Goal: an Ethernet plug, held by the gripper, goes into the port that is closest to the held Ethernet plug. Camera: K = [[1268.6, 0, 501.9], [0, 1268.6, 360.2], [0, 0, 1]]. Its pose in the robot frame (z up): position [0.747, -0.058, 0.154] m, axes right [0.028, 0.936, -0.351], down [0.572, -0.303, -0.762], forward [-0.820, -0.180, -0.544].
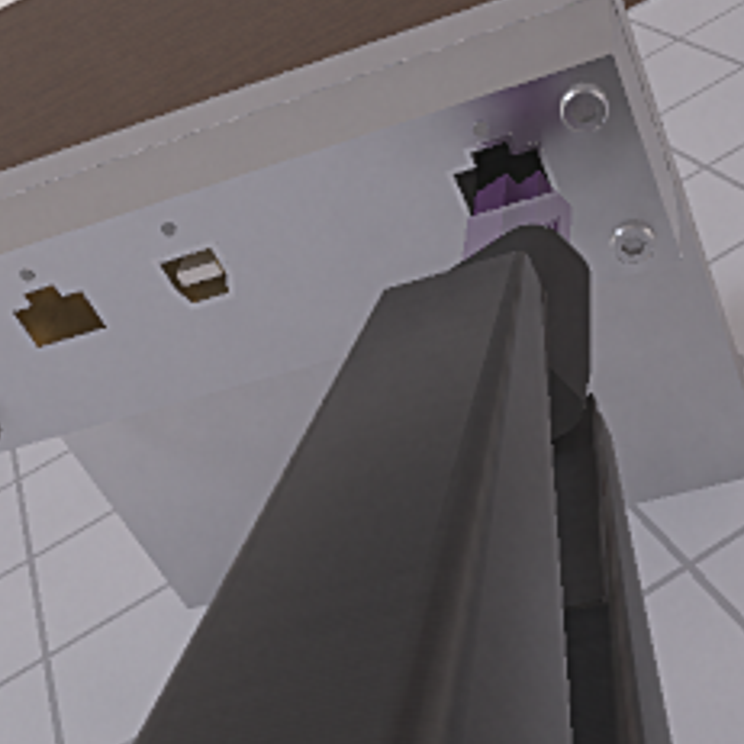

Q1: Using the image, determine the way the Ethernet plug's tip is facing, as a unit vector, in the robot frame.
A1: [-0.99, 0.11, 0.06]
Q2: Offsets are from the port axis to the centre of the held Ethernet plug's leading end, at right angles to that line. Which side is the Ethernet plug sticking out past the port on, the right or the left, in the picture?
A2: right
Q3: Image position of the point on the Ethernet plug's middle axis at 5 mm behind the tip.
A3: (517, 234)
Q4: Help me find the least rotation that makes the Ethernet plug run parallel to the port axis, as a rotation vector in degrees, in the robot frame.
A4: [0, -3, 2]
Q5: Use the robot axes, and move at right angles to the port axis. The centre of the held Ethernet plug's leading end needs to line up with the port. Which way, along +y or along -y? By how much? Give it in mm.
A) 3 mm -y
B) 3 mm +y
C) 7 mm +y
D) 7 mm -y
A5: A
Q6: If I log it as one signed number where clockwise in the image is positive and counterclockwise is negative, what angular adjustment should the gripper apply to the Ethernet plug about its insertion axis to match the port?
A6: 19°
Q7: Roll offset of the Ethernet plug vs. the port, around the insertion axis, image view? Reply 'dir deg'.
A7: ccw 19
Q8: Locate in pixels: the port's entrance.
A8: (503, 182)
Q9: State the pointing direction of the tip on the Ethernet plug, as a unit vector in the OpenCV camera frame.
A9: [0.06, -0.65, 0.76]
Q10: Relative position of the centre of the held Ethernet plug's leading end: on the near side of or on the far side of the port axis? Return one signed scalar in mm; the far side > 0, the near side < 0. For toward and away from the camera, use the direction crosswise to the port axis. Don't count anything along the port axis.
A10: -1
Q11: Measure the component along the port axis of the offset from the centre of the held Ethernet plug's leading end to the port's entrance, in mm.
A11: 9
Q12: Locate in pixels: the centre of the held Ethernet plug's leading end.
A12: (519, 211)
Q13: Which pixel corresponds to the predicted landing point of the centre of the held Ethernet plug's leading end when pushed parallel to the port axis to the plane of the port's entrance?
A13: (522, 176)
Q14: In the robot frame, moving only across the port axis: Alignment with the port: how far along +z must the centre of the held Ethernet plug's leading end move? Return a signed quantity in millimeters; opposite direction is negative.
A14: 0
